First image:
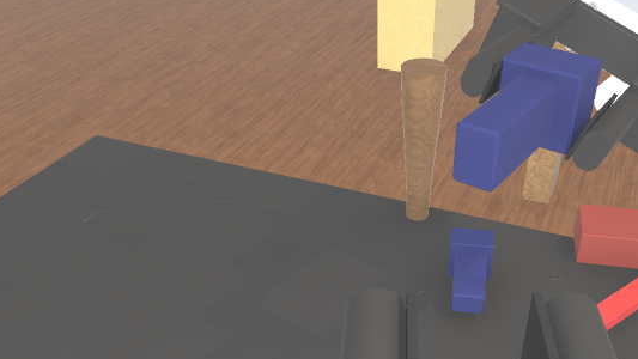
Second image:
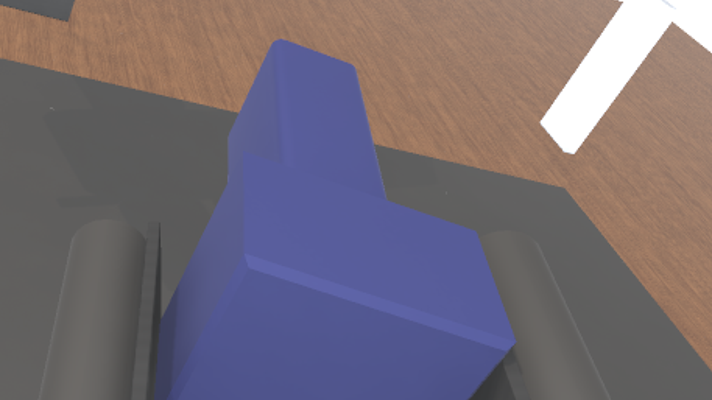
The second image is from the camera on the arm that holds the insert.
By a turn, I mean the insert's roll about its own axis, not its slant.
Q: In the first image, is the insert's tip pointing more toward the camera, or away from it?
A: Toward

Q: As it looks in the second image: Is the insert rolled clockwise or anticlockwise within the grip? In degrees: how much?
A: Clockwise, 20°
